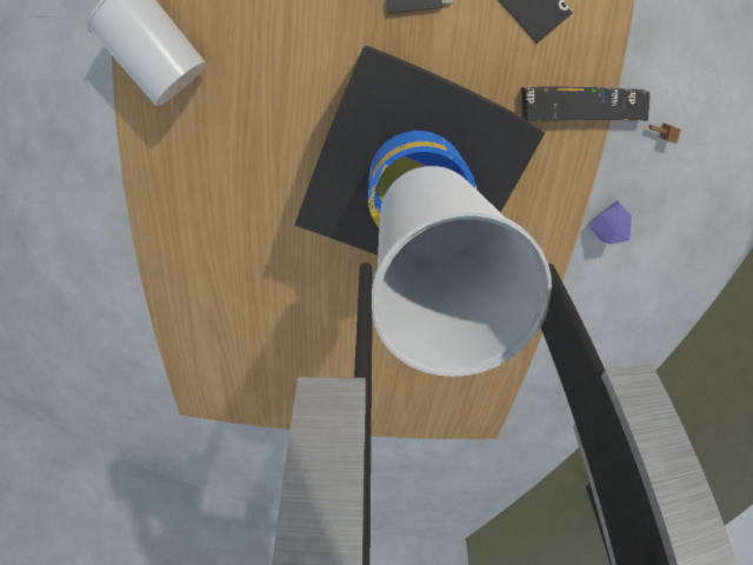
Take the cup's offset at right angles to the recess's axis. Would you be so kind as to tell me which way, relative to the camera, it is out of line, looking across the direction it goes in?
Toward the camera
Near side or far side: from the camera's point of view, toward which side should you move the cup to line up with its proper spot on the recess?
Far side
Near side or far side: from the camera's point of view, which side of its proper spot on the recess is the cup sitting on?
Near side
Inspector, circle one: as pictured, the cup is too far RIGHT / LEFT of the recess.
Right
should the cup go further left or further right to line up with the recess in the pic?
further left
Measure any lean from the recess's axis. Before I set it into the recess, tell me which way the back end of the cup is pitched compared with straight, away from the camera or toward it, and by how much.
Toward the camera by 7°
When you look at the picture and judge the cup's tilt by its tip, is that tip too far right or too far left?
The tip is too far left.
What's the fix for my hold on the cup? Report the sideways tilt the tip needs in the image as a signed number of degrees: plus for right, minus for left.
2°
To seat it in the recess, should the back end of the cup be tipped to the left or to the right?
left
